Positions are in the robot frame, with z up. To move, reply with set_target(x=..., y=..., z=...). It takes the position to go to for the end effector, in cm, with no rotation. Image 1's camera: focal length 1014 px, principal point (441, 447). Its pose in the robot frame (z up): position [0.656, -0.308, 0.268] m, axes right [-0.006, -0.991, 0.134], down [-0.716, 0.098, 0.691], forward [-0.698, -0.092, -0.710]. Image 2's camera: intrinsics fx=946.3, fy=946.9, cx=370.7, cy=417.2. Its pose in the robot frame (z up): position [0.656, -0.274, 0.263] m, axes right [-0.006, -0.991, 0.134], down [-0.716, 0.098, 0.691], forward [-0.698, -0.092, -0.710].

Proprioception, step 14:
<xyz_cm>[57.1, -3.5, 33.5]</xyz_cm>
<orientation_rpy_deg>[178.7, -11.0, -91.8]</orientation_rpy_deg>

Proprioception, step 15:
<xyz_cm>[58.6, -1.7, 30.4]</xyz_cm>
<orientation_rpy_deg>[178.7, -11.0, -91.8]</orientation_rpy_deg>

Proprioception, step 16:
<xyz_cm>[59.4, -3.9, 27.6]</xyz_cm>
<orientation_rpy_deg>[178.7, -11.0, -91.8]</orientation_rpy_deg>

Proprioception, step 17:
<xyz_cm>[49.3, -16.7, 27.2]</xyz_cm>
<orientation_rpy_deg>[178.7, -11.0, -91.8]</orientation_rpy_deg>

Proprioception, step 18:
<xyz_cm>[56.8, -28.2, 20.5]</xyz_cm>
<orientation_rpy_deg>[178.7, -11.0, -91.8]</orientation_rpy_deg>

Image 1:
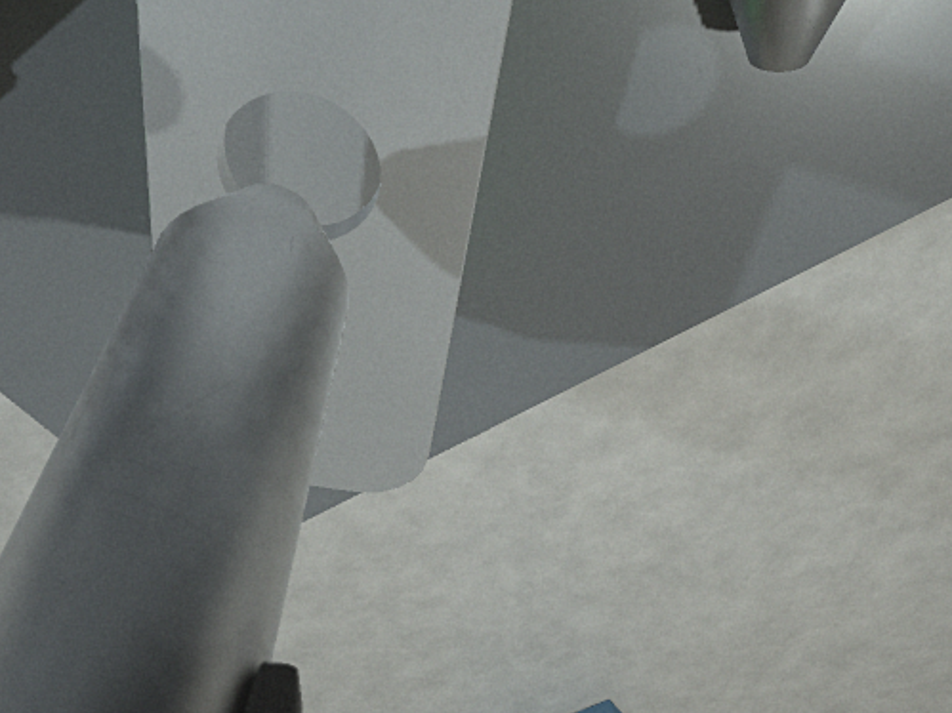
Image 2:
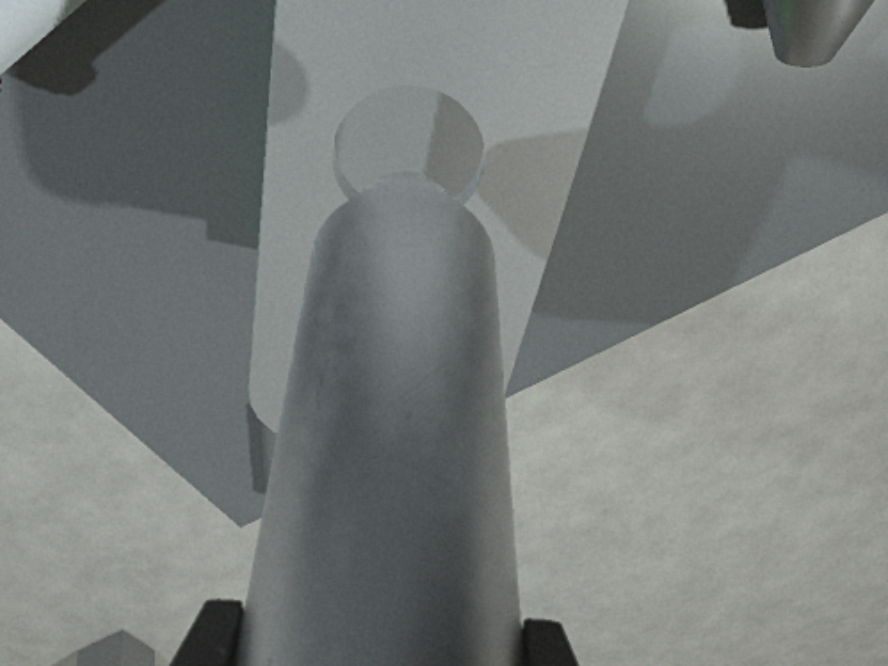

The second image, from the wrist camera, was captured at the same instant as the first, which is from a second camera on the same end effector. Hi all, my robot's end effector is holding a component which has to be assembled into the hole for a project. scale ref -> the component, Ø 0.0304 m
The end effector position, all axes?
[56.8, -28.2, 20.5]
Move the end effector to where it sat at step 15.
set_target(x=58.6, y=-1.7, z=30.4)
